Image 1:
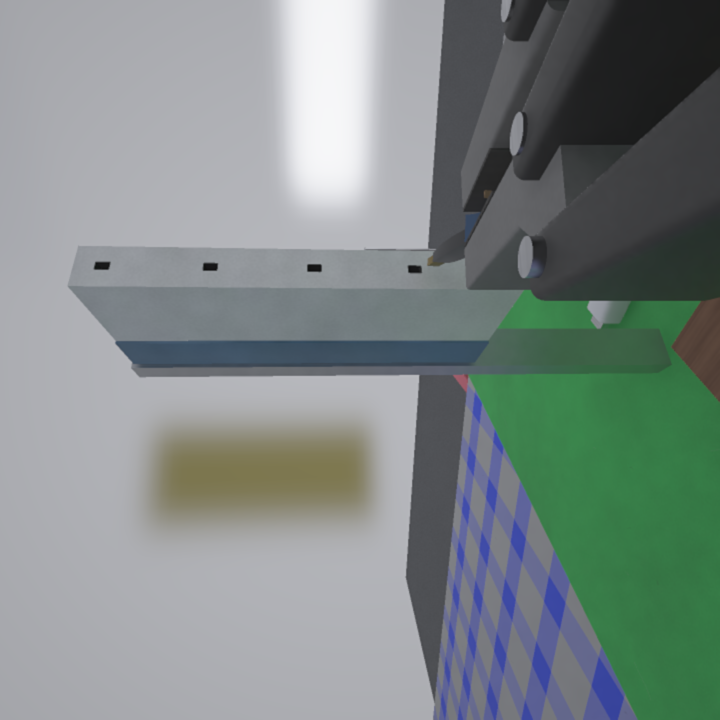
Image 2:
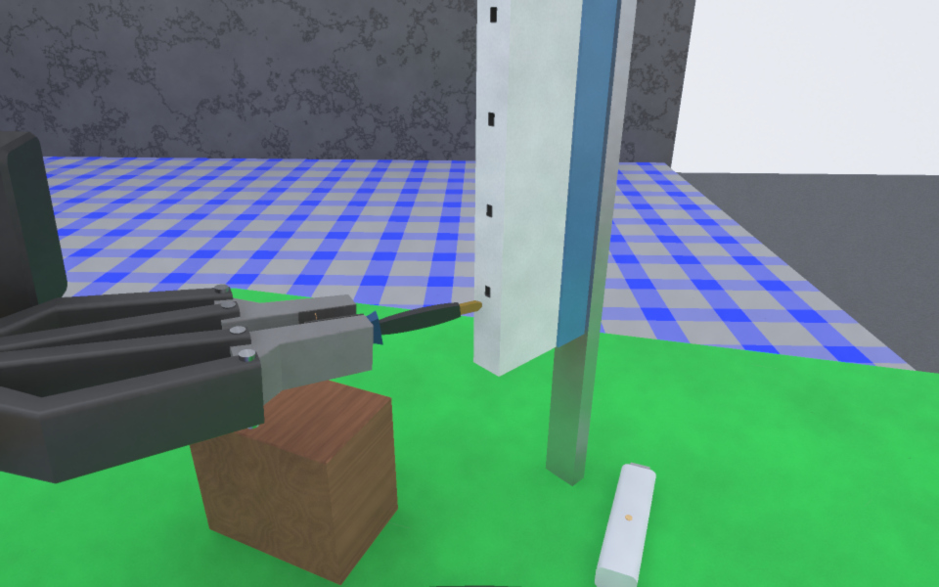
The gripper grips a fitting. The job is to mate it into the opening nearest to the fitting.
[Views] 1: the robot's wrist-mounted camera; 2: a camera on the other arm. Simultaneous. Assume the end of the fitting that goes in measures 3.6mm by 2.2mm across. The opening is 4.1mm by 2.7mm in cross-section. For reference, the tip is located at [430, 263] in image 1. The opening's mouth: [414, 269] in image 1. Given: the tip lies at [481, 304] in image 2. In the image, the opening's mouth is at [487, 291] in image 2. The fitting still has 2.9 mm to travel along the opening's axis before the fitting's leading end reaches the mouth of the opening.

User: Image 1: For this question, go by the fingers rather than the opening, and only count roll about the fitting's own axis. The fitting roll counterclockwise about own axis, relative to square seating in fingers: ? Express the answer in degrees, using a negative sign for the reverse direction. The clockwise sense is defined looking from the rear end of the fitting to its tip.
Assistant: 0
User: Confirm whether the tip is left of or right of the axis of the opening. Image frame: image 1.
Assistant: right
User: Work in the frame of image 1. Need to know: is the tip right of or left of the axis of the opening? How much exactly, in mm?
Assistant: right, 4 mm
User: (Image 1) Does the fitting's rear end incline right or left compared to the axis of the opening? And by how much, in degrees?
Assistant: right, 14 degrees
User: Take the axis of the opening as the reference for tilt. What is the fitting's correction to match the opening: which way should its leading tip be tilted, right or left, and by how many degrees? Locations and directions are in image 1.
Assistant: Right, 14 degrees
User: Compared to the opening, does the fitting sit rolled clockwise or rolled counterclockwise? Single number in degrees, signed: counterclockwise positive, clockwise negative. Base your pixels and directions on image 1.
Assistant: -1
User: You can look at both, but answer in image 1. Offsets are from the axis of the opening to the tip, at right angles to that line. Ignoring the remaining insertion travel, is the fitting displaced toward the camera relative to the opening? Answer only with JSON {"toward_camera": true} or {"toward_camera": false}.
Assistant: {"toward_camera": false}
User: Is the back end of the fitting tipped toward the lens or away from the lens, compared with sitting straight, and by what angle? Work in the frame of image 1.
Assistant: Toward the lens, 22°
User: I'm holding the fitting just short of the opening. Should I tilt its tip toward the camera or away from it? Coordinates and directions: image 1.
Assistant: Toward the camera.
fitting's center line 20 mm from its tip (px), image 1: [456, 249]
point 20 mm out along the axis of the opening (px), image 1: [428, 224]
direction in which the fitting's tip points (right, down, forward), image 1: [-0.19, -0.01, 0.98]
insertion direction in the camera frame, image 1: [-0.07, 0.42, 0.90]
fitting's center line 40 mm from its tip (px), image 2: [374, 328]
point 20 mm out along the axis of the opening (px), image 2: [446, 307]
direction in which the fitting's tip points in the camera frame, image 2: [0.95, -0.21, 0.22]
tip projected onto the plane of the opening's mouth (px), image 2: [487, 302]
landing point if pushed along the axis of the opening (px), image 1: [428, 269]
